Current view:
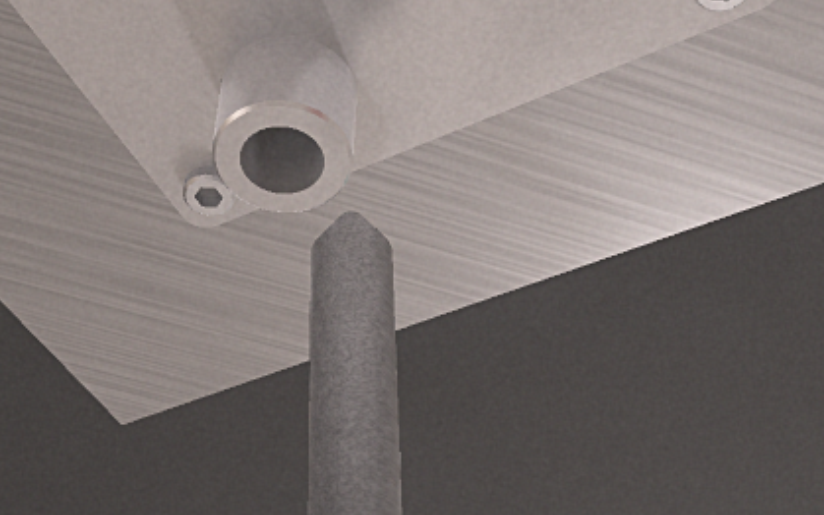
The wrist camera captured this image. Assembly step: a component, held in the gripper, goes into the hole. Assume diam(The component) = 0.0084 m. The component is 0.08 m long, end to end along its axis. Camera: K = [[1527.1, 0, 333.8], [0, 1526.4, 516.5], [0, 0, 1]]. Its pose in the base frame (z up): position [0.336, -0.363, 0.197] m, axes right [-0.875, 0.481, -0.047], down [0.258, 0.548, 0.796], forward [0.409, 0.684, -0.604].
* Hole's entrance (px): [282, 160]
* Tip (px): [351, 221]
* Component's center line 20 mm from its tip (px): [353, 363]
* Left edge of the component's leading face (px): [338, 220]
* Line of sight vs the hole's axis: 40°
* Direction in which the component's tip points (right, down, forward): [0.00, -0.80, 0.60]
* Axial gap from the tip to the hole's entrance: 7 mm
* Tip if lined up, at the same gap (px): [277, 203]
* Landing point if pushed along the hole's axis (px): [353, 178]
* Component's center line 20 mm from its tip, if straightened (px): [342, 362]

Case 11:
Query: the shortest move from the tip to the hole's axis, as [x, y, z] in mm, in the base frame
[5.6, -5.5, 0.0]

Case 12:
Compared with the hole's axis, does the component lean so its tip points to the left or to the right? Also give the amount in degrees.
Left, 3°

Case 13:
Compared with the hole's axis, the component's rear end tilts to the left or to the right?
Right

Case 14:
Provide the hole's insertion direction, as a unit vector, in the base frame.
[0.00, 0.00, -1.00]

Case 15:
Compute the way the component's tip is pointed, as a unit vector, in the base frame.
[0.04, -0.03, -1.00]

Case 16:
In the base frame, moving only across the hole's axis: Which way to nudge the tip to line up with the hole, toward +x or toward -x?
+x

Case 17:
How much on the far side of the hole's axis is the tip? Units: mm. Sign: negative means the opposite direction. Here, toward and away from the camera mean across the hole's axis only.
+2

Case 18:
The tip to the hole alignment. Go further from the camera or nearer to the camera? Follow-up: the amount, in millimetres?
Nearer, 2 mm
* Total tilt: 3°
